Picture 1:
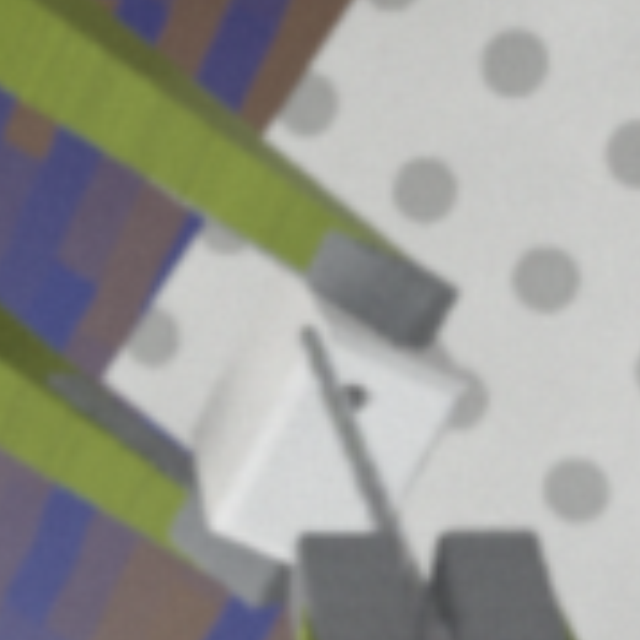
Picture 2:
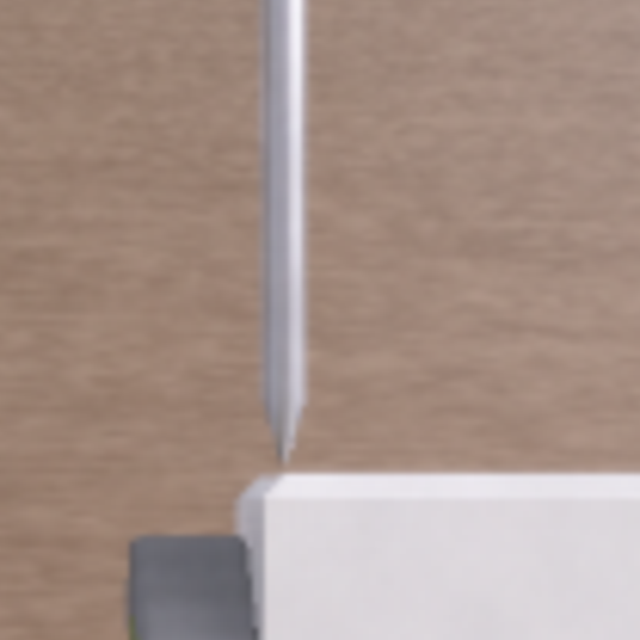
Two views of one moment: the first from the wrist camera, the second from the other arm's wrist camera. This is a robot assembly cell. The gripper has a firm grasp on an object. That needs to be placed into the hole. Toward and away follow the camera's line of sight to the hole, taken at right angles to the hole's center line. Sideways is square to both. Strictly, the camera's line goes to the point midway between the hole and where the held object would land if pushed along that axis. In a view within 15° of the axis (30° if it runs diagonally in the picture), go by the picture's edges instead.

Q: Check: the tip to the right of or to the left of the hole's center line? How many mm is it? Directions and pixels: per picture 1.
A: 1.7 mm left

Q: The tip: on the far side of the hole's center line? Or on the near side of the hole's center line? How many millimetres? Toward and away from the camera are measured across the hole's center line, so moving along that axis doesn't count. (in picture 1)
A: 9.2 mm to the near side

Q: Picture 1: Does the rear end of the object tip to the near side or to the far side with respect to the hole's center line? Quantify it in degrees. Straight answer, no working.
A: 0°
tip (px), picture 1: (303, 325)
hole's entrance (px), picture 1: (354, 398)
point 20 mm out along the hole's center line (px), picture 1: (388, 475)
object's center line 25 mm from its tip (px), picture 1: (341, 417)
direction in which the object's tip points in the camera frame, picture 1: [0.01, -0.37, 0.93]
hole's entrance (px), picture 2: (345, 475)
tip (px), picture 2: (283, 463)
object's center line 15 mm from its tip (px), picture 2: (284, 194)
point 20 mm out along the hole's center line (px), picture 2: (346, 137)
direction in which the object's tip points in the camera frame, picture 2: [0.00, 1.00, 0.01]
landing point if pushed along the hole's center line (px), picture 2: (283, 473)
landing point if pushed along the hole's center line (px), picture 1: (303, 324)

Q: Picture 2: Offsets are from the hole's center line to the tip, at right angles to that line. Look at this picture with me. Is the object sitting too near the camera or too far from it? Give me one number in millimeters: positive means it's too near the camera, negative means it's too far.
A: +8.7 mm

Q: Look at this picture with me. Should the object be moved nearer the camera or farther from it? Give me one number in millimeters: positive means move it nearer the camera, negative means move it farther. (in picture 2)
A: -8.7 mm

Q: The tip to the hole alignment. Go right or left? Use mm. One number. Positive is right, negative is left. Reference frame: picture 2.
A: 3.5

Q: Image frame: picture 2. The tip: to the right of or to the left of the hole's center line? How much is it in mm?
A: 3.5 mm left
